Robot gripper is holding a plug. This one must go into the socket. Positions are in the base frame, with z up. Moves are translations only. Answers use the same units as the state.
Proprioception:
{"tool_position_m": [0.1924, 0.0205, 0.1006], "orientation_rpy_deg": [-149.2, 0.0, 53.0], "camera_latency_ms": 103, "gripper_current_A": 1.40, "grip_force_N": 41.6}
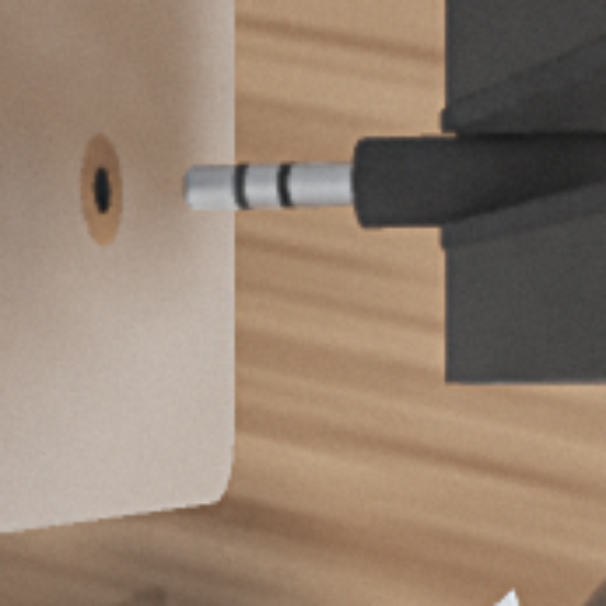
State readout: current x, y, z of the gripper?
[0.1924, 0.0205, 0.1006]
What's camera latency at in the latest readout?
103 ms
